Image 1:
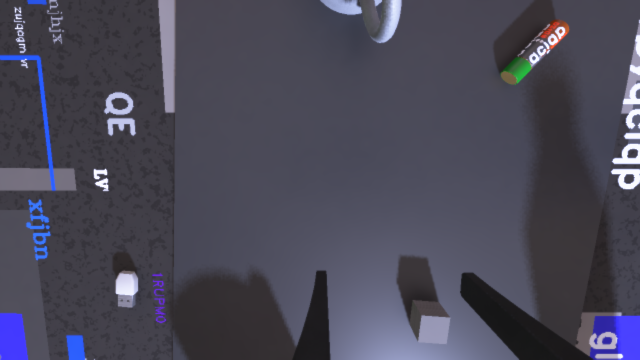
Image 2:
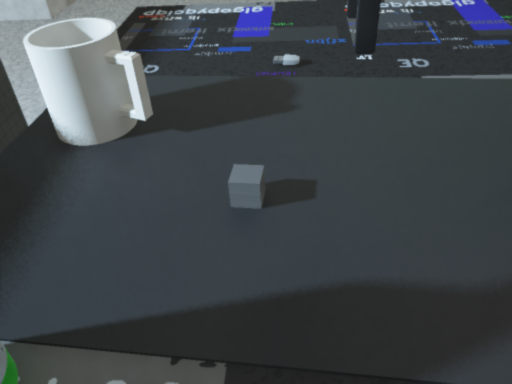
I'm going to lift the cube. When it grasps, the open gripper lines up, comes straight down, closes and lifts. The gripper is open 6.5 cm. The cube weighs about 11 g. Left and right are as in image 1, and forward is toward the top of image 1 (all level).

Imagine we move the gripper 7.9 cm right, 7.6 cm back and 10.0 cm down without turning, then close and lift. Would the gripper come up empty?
Yes

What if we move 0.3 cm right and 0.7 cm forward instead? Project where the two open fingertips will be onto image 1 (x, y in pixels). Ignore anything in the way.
(332, 267) and (467, 269)

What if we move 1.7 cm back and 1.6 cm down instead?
(325, 297) and (445, 299)

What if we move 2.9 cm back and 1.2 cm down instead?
(325, 322) and (447, 324)

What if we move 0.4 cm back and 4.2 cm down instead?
(325, 255) and (428, 257)

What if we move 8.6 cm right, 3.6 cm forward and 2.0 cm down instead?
(485, 200) and (606, 201)

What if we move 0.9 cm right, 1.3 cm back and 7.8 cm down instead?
(335, 248) and (422, 250)

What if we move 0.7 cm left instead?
(310, 281) and (445, 283)

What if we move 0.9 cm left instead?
(308, 281) and (442, 283)
